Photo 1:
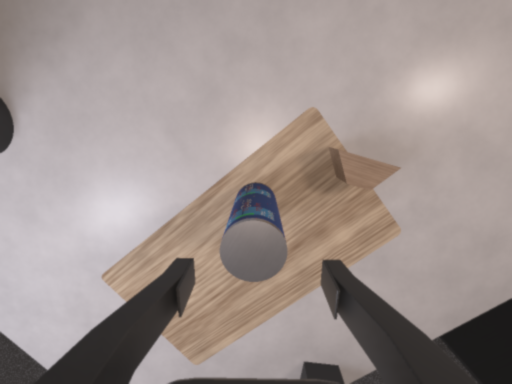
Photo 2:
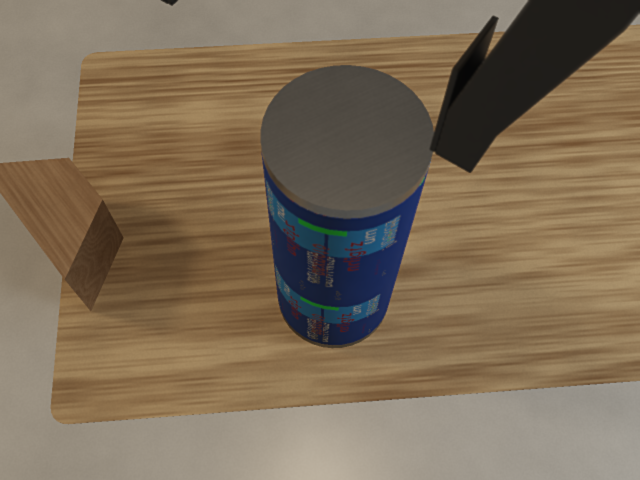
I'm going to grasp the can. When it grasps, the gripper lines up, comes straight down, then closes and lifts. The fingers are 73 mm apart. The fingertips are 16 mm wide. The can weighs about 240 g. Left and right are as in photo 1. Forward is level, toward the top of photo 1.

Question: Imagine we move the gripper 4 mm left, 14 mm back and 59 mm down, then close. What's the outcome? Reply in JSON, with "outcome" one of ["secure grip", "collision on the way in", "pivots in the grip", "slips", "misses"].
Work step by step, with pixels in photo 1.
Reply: Open fingertips: [209, 245] and [297, 245]
Their height above the table: 122 mm
Way in: clear.
The fingers overlap it by 12 mm from their tips.
Width at the pads: 52 mm
Once gripped, the pads press on it head-on.
Weight: about 240 g
Center of mass: [254, 220], 1 mm horizontally from the middle of where it's gripped
The pads can hold that.
Answer: {"outcome": "secure grip"}

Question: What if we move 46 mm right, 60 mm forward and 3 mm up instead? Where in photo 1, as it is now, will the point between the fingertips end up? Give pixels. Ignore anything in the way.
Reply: [349, 169]

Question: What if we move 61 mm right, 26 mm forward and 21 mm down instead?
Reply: [354, 217]

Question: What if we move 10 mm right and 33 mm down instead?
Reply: [272, 244]

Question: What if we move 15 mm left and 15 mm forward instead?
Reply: [231, 247]
